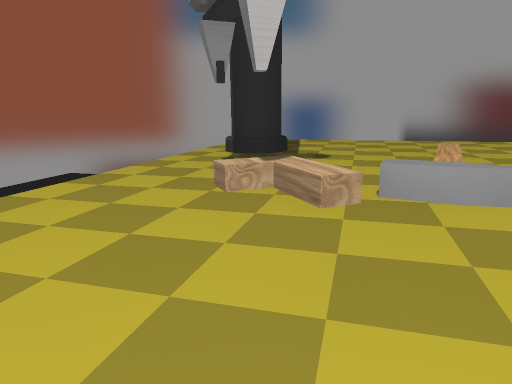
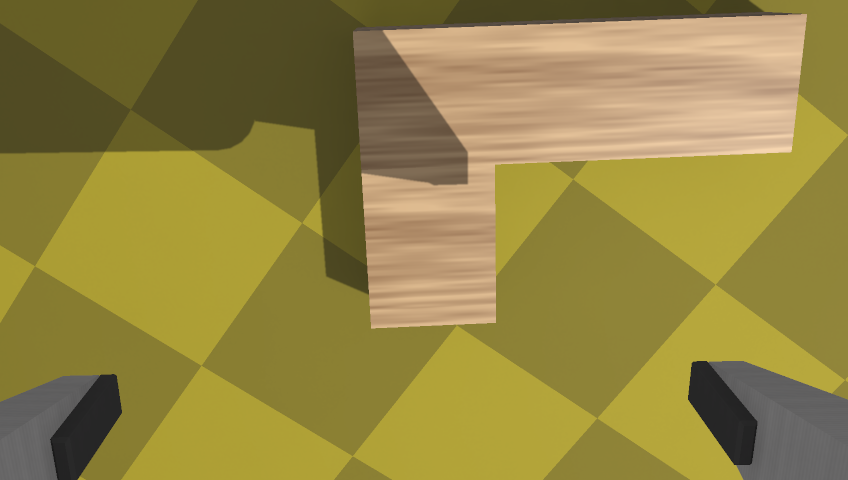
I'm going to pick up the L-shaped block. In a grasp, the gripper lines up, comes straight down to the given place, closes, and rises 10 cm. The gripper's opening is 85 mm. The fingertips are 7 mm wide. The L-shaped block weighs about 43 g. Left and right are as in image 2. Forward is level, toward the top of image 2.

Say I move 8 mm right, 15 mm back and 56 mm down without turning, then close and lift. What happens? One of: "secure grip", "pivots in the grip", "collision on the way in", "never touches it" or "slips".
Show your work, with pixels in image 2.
Open fingertips: (250, 327) and (626, 319)
Their height above the table: 22 mm
Way in: clear.
Between the pads: nothing. They close 3 mm short of it.
Answer: never touches it

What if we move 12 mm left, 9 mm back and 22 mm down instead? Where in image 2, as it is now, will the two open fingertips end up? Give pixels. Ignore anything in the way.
(102, 376) and (576, 366)
